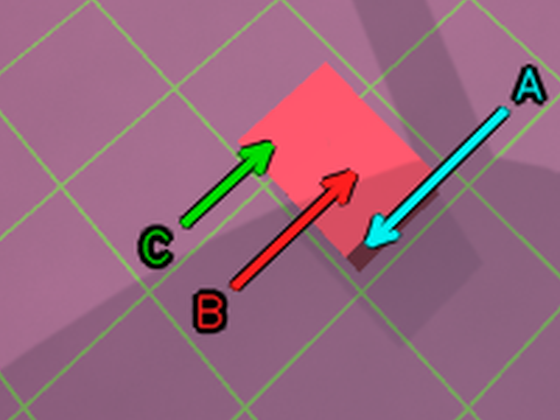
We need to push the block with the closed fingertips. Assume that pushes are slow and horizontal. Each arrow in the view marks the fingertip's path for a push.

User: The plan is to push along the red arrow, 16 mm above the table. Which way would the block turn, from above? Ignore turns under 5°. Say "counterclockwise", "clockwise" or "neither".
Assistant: counterclockwise
